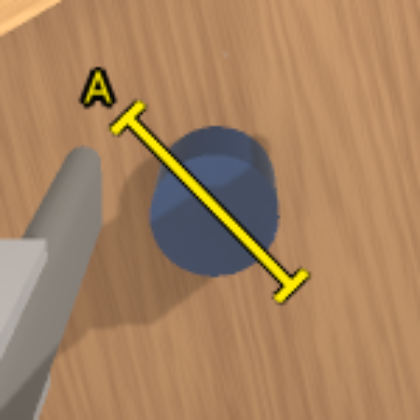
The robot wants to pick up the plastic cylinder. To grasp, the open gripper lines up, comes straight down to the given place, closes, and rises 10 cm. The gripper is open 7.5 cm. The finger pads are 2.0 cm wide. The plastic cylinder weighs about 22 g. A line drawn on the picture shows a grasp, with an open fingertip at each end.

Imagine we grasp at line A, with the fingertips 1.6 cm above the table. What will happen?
It's held firmly, and lifts cleanly.
